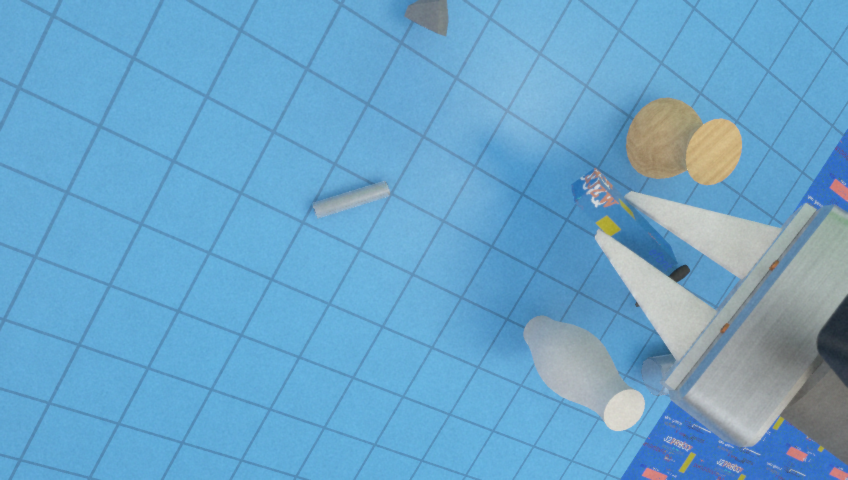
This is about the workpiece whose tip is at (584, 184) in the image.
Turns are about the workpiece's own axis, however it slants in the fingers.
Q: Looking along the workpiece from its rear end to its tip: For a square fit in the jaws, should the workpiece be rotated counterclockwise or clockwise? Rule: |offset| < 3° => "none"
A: clockwise

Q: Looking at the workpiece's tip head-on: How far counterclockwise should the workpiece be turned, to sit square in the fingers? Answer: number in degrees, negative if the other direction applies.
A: +32

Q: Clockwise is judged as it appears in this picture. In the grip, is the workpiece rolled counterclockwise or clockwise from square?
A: clockwise

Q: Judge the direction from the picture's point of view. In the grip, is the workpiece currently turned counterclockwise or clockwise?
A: clockwise
